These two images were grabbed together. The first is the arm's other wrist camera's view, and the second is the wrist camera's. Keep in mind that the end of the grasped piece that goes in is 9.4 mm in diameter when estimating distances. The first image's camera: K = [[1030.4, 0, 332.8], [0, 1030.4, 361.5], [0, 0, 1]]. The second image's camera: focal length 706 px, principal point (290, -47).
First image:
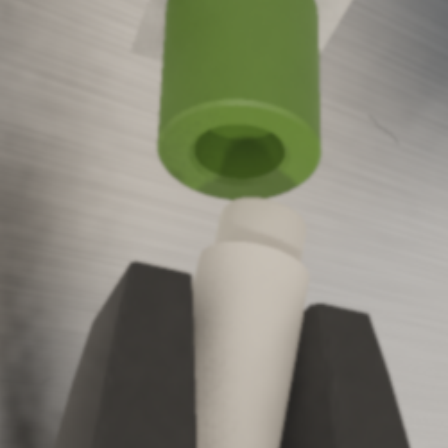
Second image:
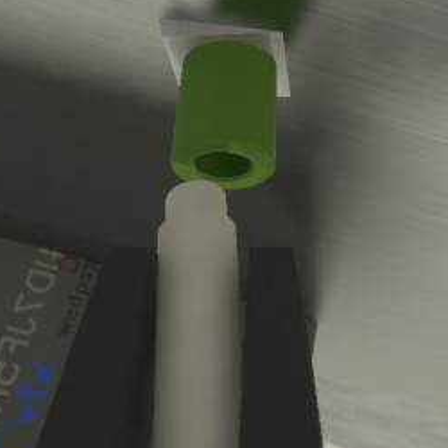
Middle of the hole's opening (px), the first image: (239, 156)
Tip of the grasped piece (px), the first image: (264, 219)
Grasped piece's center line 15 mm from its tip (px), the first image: (238, 347)
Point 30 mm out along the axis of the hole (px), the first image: (234, 416)
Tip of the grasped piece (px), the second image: (195, 196)
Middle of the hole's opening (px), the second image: (222, 167)
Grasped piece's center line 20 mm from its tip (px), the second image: (199, 326)
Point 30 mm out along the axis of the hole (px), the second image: (208, 372)
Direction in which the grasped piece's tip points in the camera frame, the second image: [-0.13, -0.63, 0.77]
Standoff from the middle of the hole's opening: 6 mm
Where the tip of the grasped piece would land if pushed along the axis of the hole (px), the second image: (199, 162)
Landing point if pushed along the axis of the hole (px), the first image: (264, 175)
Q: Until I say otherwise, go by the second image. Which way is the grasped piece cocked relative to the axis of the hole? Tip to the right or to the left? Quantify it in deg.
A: 6° left
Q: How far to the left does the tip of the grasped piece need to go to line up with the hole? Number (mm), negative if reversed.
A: -4
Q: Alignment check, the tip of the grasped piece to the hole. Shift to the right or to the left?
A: Right
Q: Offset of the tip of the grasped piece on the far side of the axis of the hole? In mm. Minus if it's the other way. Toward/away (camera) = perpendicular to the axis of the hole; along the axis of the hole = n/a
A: -1
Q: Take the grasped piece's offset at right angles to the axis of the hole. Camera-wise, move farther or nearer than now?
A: Farther
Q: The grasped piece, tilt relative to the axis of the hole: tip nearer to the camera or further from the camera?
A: Further
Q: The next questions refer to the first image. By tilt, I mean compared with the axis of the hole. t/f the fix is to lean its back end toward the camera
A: true
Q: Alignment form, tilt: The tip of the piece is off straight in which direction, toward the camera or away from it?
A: The tip is off straight by 5° toward the camera.
